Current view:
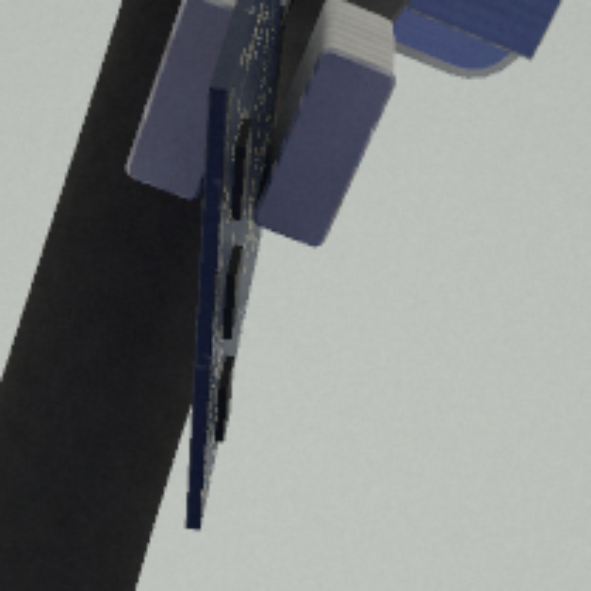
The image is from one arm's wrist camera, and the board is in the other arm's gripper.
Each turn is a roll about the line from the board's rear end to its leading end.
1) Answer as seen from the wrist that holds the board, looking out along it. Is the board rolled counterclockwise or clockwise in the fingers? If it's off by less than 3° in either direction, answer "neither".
clockwise
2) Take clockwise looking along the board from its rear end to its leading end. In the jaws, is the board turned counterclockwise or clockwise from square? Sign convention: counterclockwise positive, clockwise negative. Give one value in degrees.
-16
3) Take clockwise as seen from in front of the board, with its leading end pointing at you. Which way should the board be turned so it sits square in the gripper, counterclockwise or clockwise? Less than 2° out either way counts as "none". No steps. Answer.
clockwise
